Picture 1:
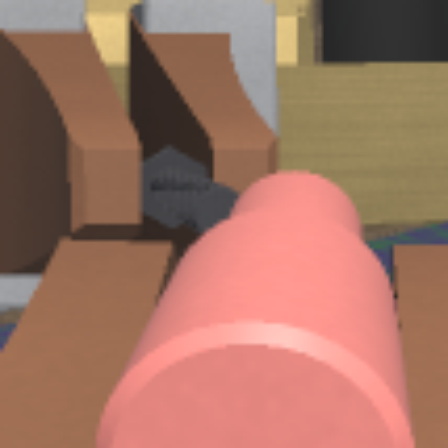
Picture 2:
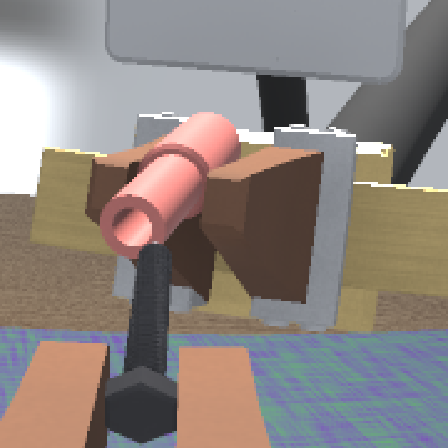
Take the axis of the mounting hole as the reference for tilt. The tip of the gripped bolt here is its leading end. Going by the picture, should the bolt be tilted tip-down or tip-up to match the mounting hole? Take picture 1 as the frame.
tip-down
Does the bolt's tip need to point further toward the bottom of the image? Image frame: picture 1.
Yes
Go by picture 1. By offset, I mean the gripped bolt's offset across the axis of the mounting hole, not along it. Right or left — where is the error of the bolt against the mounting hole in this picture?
Left
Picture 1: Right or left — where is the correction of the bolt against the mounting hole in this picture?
Right
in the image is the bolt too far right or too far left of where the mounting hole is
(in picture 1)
too far left
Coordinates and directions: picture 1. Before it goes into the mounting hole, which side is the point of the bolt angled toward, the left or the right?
It's angled toward the right.
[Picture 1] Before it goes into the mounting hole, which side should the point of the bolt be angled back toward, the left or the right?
It should be angled back toward the left.
